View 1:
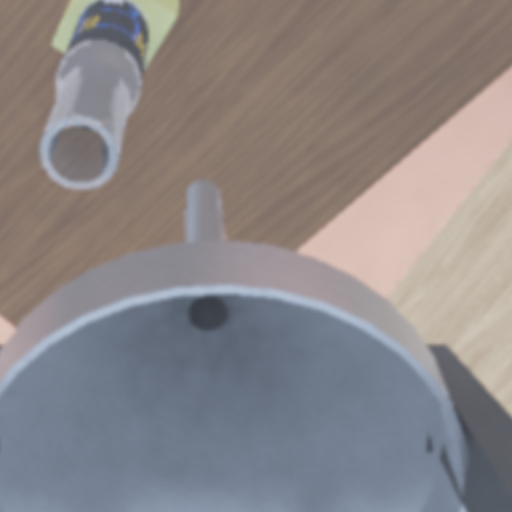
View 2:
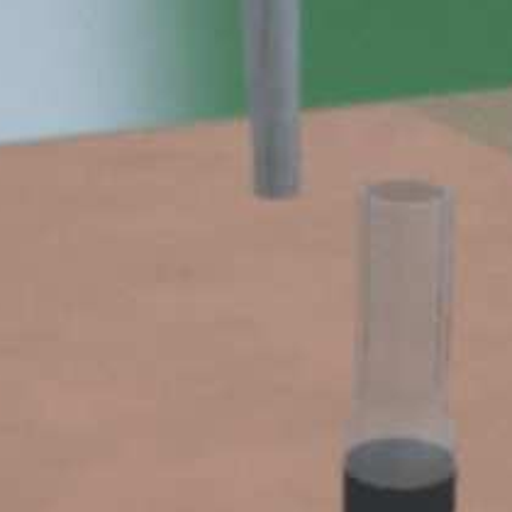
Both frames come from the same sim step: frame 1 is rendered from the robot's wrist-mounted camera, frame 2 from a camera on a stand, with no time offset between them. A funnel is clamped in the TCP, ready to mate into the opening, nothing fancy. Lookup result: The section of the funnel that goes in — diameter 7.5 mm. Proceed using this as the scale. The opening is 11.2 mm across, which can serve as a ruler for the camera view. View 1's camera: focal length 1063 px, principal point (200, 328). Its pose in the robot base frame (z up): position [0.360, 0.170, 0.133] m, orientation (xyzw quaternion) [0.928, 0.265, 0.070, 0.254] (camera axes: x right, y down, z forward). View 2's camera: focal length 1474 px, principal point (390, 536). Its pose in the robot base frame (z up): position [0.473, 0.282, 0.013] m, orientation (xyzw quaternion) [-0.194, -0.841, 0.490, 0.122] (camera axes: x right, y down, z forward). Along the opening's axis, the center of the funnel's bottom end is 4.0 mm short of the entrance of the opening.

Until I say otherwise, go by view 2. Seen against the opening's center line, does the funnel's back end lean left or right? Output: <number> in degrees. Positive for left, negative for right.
+1

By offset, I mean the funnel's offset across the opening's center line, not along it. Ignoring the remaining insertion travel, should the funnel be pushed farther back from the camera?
Yes.

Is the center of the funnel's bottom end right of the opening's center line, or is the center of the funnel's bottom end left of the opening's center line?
left

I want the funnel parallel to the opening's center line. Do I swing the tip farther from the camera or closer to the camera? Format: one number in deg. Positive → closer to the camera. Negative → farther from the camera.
+1

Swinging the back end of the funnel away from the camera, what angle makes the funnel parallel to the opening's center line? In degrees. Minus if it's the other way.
+1
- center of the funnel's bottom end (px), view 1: (203, 195)
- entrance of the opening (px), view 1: (78, 154)
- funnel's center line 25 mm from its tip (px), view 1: (205, 258)
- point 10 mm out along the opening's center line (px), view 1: (72, 175)
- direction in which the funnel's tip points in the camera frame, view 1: [-0.01, -0.51, 0.86]
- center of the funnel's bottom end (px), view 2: (277, 193)
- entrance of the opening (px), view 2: (405, 191)
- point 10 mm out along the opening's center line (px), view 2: (407, 119)
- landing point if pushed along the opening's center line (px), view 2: (277, 223)
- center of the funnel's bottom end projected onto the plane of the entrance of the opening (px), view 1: (203, 186)

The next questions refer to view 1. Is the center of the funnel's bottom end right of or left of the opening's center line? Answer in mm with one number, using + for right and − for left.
+23
